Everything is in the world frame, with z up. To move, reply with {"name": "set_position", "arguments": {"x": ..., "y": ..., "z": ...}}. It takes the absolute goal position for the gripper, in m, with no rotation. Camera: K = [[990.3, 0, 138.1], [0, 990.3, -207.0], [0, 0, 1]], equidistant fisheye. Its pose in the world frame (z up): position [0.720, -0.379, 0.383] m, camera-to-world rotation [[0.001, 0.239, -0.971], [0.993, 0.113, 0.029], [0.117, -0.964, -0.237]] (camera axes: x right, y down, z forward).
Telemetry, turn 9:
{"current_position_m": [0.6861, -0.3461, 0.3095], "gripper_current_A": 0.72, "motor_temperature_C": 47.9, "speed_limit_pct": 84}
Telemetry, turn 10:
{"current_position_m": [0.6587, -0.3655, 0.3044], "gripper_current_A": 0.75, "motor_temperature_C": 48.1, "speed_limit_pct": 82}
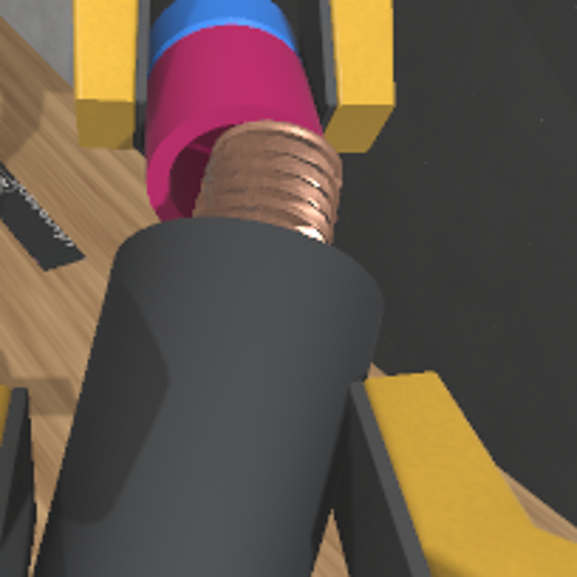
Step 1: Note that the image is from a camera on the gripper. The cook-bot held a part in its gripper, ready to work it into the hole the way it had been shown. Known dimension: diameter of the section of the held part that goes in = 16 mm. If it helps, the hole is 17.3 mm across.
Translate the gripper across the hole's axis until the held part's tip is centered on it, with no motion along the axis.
{"name": "set_position", "arguments": {"x": 0.6586, "y": -0.3689, "z": 0.2990}}
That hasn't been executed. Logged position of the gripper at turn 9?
[0.6861, -0.3461, 0.3095]
